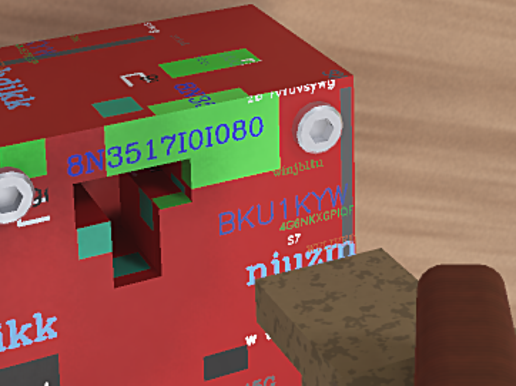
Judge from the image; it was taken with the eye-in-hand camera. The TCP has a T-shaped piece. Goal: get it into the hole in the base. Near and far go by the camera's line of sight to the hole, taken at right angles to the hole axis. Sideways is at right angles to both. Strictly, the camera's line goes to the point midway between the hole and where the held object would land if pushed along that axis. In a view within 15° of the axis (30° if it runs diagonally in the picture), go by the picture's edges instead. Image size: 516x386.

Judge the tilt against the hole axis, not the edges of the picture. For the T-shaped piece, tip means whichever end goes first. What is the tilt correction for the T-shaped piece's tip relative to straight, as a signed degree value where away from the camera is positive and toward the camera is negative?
-3°

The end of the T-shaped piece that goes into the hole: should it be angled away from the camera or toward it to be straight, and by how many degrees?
Toward the camera, 3°

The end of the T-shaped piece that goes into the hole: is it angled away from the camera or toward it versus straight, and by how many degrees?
Away from the camera, 3°

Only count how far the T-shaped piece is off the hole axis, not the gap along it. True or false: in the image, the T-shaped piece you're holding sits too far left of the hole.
False

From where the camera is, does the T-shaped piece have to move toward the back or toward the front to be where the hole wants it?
back
